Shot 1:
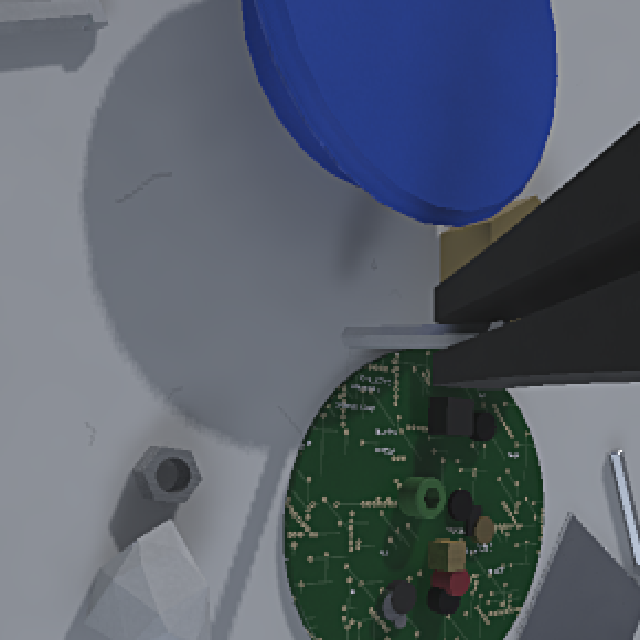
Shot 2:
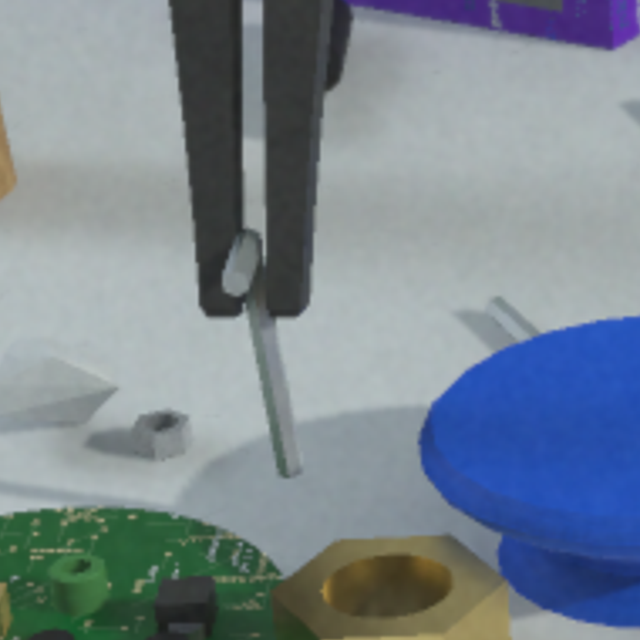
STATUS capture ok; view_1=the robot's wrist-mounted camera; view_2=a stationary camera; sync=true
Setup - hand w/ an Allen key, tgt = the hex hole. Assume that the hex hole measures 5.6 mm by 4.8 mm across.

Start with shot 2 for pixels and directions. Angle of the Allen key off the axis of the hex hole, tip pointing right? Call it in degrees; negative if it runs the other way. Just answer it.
4

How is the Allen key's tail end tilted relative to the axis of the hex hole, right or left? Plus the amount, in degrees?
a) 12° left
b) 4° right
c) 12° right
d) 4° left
d
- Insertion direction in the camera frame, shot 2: [0.09, 0.87, 0.49]
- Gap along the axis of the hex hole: 2.2 mm
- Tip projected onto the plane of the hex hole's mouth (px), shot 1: (342, 338)
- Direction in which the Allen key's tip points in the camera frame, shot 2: [0.16, 0.86, 0.48]
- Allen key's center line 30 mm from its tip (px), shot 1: (453, 336)
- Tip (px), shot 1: (348, 338)
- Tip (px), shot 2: (291, 473)
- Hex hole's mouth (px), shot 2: (76, 566)

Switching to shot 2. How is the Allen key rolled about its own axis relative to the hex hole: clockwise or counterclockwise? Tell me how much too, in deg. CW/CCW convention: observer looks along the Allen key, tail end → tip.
Unclear from this view: probably between 20° clockwise and 15° counterclockwise. A closer look or another angle would help.
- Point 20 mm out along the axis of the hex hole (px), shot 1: (496, 503)
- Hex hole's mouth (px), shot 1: (432, 498)
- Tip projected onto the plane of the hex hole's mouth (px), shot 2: (292, 485)
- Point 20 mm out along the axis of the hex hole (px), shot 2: (60, 458)
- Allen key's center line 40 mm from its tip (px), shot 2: (250, 258)

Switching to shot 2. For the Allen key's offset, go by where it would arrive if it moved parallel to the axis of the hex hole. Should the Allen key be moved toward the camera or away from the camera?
toward the camera

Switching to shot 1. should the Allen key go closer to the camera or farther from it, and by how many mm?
farther from the camera, 24.6 mm
